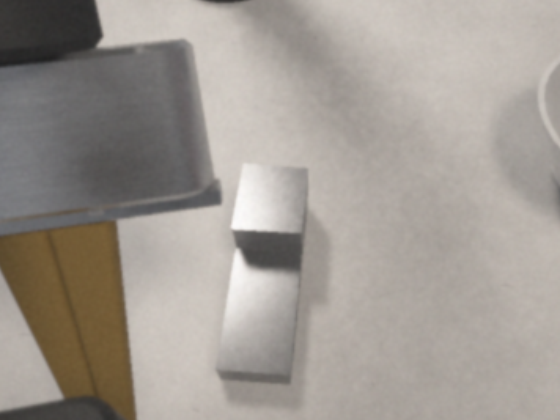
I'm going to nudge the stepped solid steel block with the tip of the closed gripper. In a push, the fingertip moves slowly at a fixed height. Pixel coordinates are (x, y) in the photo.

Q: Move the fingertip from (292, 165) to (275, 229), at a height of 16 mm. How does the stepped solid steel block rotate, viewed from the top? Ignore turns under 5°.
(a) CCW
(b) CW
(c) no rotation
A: c
